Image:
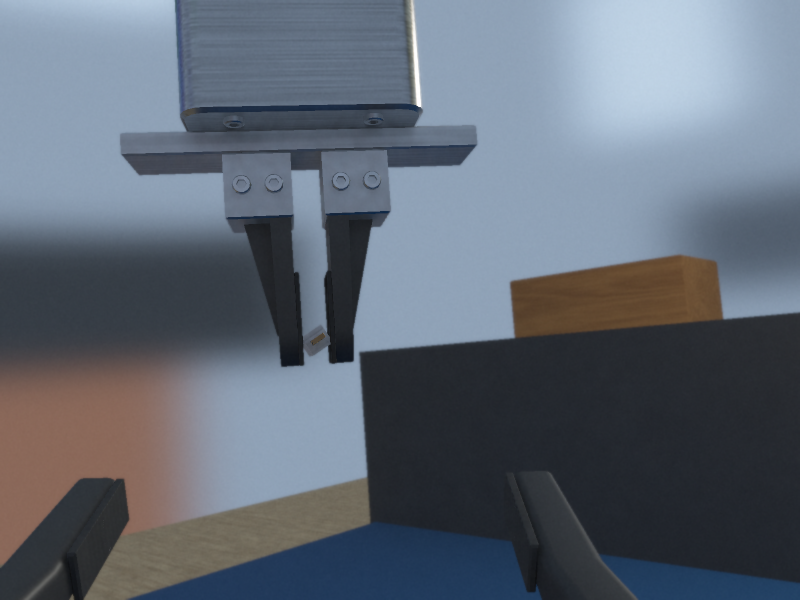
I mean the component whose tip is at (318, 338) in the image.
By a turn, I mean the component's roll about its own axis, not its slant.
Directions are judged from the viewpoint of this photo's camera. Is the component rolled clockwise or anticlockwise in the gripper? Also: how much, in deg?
Anticlockwise, 31 degrees
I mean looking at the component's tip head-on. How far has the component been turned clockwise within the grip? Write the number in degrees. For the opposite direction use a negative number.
-31
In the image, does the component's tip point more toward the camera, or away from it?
Toward
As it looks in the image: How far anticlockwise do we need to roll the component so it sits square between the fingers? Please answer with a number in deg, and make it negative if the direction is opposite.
-31
